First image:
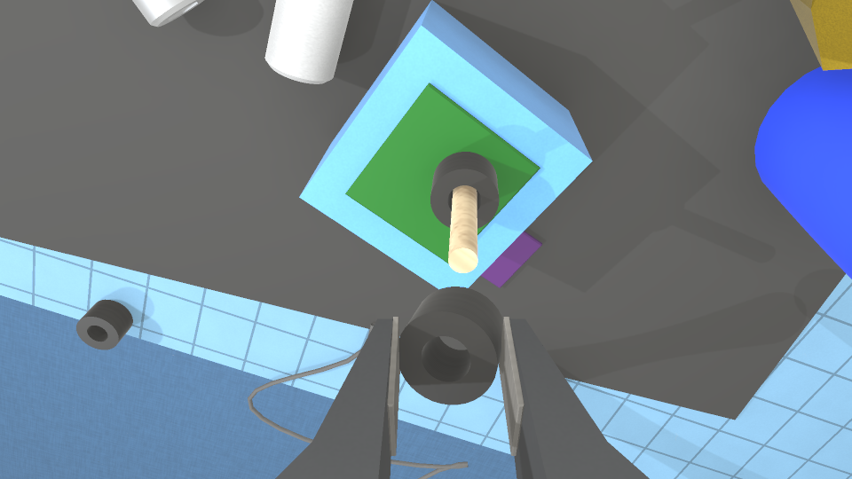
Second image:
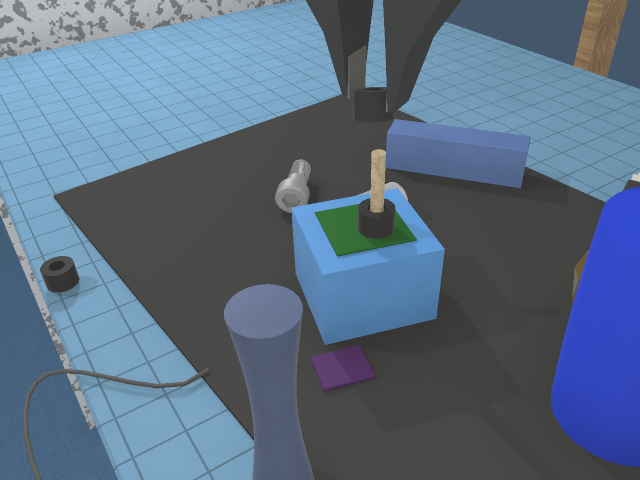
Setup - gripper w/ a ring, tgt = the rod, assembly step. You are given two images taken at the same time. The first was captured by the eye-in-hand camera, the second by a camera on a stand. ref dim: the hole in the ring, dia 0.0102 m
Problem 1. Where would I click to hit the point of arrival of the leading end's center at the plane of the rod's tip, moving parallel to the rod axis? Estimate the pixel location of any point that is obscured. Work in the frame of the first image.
(460, 277)

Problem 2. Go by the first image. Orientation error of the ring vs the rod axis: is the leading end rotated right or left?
Right

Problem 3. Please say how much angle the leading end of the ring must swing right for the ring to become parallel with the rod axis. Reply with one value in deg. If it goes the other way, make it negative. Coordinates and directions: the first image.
-10.0

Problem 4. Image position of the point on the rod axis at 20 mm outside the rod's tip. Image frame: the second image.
(380, 117)

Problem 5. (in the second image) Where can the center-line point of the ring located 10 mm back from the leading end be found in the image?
(374, 98)

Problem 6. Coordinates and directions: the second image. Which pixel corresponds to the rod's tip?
(378, 152)

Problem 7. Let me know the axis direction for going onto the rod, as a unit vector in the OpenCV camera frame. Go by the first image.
[0.07, -0.50, 0.87]

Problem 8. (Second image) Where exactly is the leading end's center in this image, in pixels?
(374, 118)

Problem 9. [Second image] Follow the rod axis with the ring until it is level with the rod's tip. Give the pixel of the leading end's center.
(372, 156)

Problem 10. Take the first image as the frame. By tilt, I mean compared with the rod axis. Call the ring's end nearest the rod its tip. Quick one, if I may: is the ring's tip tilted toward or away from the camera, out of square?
Away

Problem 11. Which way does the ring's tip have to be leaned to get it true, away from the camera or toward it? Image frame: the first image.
Toward

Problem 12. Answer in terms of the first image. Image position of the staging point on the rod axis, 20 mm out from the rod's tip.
(461, 308)

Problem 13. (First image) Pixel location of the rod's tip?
(463, 260)

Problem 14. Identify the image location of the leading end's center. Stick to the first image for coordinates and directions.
(459, 329)

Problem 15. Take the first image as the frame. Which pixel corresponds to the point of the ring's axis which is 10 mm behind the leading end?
(450, 349)

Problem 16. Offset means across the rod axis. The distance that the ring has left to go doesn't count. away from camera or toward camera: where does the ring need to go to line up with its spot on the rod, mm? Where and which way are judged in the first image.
toward camera, 5.0 mm

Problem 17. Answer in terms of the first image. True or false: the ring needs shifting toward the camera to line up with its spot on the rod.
True

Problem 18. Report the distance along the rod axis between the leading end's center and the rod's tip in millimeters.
21.1 mm

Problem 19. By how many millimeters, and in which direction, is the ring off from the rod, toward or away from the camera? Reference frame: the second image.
4.1 mm toward the camera

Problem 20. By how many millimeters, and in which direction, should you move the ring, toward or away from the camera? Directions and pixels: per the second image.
4.1 mm away from the camera

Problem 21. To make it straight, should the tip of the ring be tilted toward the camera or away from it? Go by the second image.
The tip should be tilted 16.3° away from the camera.

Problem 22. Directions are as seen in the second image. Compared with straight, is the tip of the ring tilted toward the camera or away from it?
The tip is tilted 16.3° toward the camera.
